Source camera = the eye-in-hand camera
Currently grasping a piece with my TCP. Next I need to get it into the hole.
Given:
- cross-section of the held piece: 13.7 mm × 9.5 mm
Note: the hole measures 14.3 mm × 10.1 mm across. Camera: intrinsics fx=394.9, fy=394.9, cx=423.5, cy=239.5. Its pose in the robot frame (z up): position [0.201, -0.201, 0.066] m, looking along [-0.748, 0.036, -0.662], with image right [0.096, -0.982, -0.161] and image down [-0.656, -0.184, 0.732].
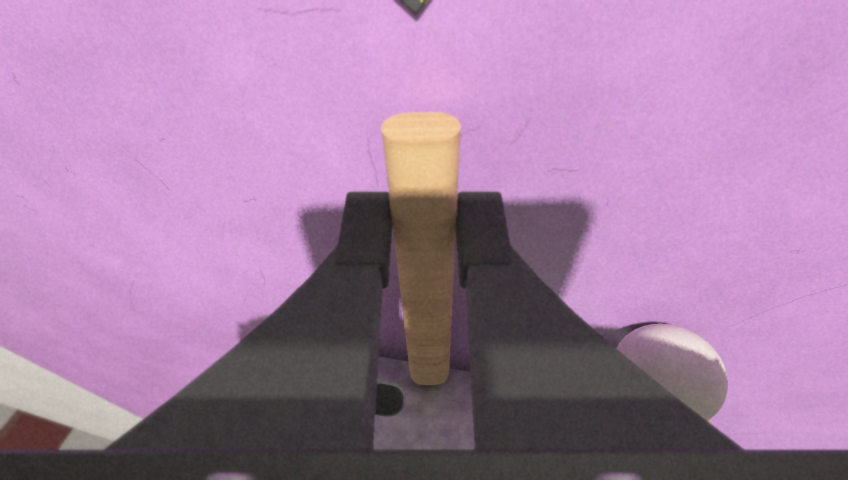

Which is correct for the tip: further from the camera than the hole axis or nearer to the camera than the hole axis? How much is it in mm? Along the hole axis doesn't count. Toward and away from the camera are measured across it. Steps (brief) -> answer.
Tip at [429, 371], hole at [382, 398]
Gap along the axis ≈ 3.7 mm
Pushed straight in, it lands at [429, 375]
Its miss has a component of 20.7 px further from the camera
Scale that way ≈ 2.84 px/mm
Offset = 20.7 / 2.84 = 7.3 mm
So: Further, 7.3 mm
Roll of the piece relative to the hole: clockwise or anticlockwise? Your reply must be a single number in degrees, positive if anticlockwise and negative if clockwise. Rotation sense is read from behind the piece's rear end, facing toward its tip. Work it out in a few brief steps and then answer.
Across its tip, its midline runs from [410, 371] to [448, 371]
Matched to the hole, that would run from [410, 368] to [448, 374]
So it's rolled about 9° anticlockwise
So: 9
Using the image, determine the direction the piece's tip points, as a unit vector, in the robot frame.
[-0.99, -0.13, 0.01]
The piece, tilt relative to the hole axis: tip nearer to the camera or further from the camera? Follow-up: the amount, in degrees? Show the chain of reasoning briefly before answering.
If it were straight, the piece would be seen about 24° from end-on
It's seen about 25° from end-on
Its rear end leans 25 - 24 = 1° further from the camera, so its tip points nearer to the camera
So: Nearer, 1 degree
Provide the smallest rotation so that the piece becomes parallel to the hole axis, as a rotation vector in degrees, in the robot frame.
[0, -1, -3]
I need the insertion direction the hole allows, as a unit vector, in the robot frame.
[-1.00, -0.07, 0.00]
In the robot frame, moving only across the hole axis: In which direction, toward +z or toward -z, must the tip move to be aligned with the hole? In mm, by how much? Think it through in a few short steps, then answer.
Move to the right ≈ -16.2 mm, along [0.07, -0.98, -0.20]
Move further from the camera ≈ -7.3 mm, along [-0.01, 0.20, -0.98]
z: -16.2 × -0.2 + -7.3 × -0.98 = 10.4 mm
So: +z, 10.4 mm
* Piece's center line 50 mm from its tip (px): [426, 285]
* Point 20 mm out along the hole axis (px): [379, 373]
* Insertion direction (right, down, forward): [-0.03, 0.67, 0.74]
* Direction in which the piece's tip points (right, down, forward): [0.03, 0.68, 0.73]
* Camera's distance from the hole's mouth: 14.6 cm
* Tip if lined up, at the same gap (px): [382, 394]
